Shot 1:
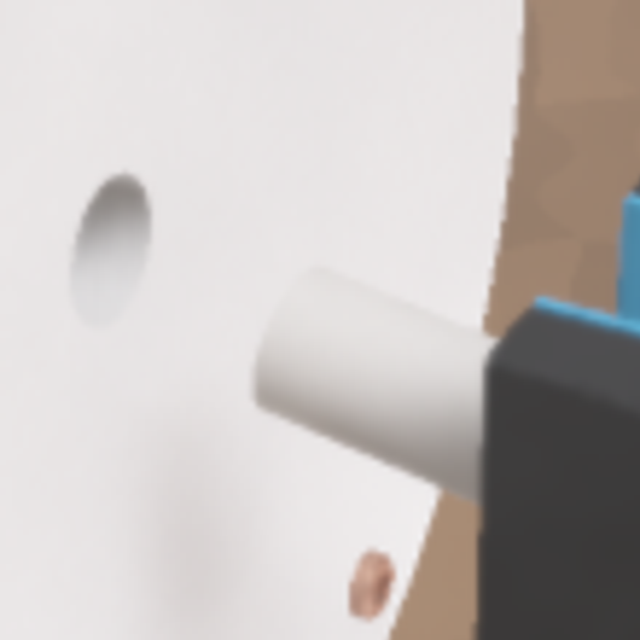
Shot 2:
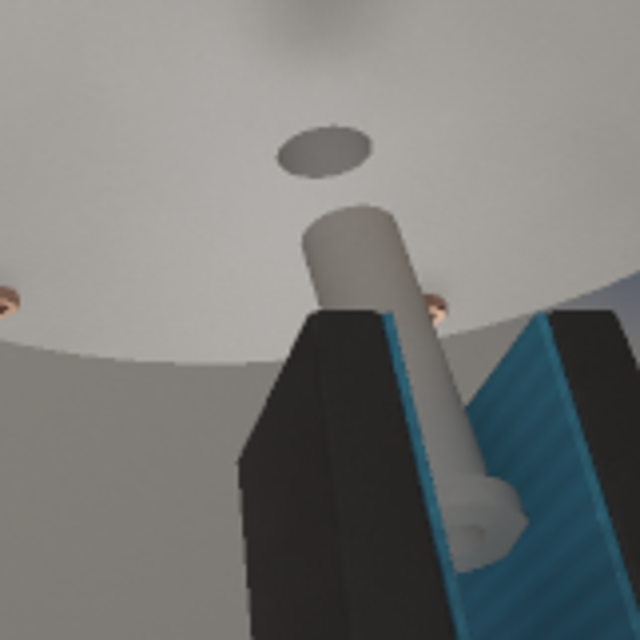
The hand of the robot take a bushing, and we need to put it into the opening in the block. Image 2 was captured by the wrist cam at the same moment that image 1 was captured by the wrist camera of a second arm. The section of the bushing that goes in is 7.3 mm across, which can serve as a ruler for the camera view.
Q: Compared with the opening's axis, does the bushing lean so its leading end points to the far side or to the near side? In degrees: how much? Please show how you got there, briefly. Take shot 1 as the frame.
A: If it were straight, the bushing would be seen about 66° from end-on
It's seen about 69° from end-on
Its back end leans 69 - 66 = 3° to the far side, so its leading end points to the near side
=> near side, 3 deg
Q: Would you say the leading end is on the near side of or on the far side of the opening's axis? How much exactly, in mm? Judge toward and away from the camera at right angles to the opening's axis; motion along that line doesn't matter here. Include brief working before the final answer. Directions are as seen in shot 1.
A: Shot 1: leading end at (293, 338), opening at (111, 251)
Shot 2: leading end at (349, 236), opening at (324, 152)
Let g be the gap along the axis, d the offset away from shot 1's camera, and s the offset downward in shot 1
s ≈ 2.0 mm
In shot 1 it looks 9.2 mm out along the axis: 0.89 g + 0.47 d = 9.2
In shot 2 it looks 6.6 mm out along the axis: 0.84 g - 0.44 d - 0.32 s = 6.6
Solving: g = 9.5 mm, d = 1.6 mm
=> far side, 1.6 mm
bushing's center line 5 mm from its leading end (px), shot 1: (385, 378)
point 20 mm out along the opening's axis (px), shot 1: (496, 342)
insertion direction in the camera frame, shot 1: [-0.89, -0.23, 0.39]
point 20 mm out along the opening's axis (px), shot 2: (364, 374)
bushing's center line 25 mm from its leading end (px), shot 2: (448, 534)
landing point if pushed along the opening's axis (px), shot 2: (330, 134)
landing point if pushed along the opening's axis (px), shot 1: (117, 296)
